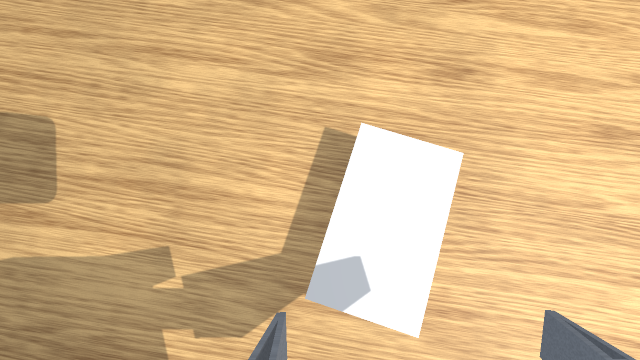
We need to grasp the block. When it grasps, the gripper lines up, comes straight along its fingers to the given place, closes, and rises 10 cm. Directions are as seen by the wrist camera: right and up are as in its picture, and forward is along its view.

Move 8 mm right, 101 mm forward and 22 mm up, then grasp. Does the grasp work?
Yes.
